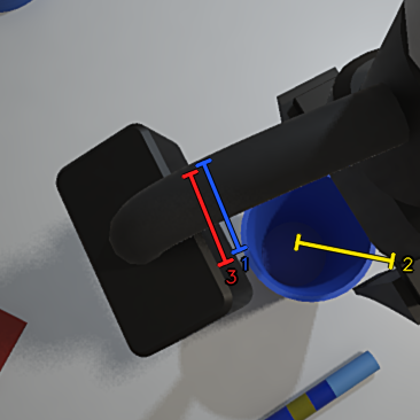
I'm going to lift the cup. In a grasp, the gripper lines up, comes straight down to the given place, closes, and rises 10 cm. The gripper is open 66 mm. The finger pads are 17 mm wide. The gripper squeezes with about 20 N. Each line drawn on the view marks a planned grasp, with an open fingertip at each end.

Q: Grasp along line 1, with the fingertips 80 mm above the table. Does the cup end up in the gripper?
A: No.
